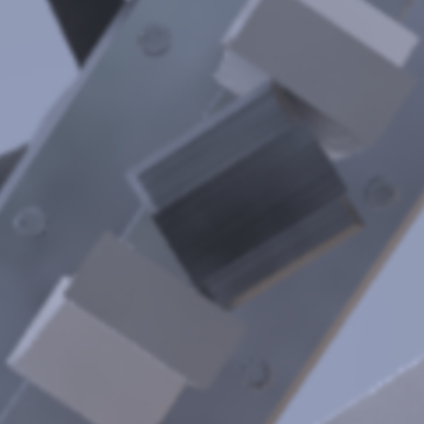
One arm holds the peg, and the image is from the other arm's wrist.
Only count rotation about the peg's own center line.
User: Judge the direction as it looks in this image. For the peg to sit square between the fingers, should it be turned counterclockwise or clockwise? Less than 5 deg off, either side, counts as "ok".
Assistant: Counterclockwise
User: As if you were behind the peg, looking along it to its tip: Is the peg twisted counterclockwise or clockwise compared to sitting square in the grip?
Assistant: Counterclockwise
